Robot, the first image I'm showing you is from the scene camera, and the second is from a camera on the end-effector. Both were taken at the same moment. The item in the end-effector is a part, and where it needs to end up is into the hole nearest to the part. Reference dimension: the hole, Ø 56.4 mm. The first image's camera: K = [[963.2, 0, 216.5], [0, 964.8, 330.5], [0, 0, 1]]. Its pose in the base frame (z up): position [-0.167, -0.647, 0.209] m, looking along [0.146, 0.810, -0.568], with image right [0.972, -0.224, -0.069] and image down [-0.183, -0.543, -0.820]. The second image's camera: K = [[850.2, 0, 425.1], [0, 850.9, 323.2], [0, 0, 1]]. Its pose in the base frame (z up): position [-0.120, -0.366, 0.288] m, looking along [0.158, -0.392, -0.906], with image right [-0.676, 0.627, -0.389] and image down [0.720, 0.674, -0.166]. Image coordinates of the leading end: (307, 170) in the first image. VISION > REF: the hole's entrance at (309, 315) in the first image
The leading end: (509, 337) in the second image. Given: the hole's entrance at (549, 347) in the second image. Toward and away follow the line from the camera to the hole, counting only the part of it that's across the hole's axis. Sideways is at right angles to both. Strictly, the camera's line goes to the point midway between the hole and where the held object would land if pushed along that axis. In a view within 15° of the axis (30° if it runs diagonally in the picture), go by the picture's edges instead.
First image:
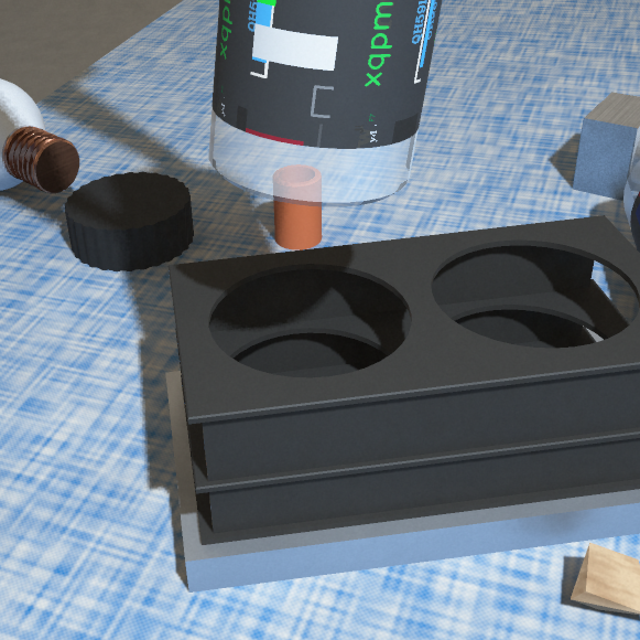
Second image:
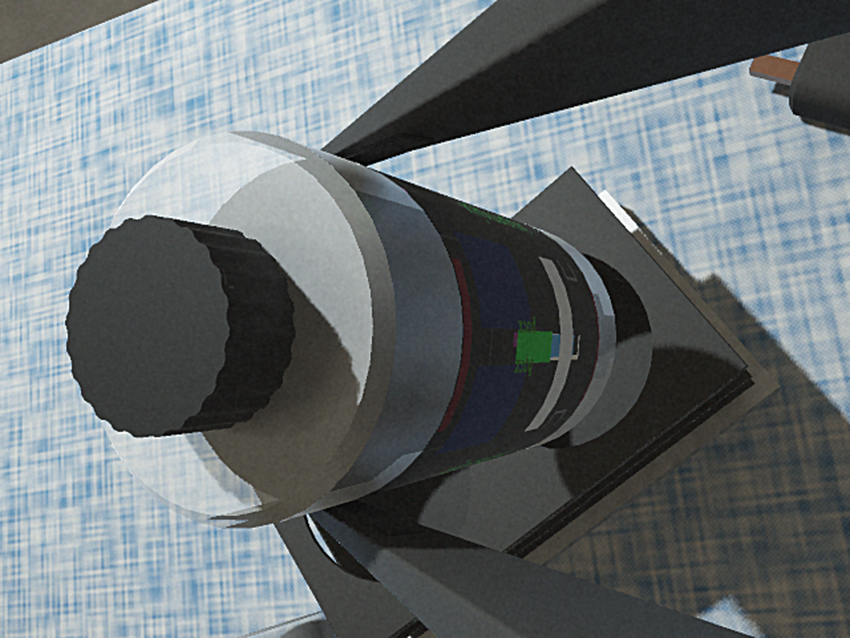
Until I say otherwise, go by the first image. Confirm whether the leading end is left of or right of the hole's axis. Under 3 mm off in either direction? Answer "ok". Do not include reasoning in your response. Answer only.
ok
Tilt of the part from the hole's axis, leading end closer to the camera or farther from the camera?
Closer
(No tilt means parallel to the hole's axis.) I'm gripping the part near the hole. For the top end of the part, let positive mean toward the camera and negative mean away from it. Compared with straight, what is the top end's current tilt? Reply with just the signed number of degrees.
-5
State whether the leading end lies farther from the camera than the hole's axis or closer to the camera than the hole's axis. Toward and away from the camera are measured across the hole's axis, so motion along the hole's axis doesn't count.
Farther
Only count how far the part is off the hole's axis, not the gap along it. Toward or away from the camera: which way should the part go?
Toward the camera
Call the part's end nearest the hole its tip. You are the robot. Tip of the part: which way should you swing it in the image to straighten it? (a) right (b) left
a
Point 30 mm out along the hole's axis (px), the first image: (307, 220)
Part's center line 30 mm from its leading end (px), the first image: (322, 52)
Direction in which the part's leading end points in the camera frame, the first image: [-0.07, 0.86, 0.50]
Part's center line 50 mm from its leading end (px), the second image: (406, 333)
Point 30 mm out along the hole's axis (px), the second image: (518, 330)
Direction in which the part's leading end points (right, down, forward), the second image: [0.46, 0.02, 0.89]
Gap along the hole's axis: 42.6 mm
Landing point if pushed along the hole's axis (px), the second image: (555, 360)
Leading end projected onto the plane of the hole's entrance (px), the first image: (310, 308)
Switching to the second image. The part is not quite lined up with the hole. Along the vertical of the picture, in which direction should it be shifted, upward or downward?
Upward
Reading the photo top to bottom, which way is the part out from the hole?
Toward the bottom
